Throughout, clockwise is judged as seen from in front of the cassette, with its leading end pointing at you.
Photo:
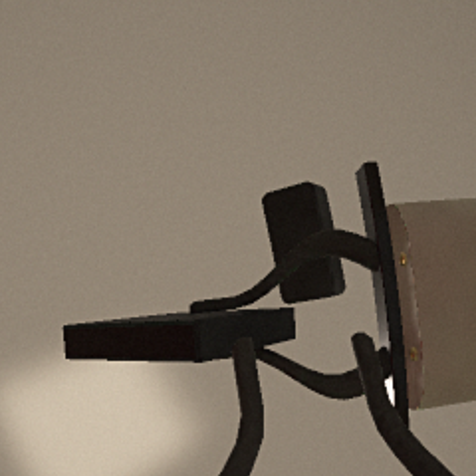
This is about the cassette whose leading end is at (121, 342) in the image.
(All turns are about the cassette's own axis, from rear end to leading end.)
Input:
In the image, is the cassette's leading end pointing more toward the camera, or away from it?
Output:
Toward
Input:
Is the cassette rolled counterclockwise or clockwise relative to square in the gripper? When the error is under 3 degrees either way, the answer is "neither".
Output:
Clockwise
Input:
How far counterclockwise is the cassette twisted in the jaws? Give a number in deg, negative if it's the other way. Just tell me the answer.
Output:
-4
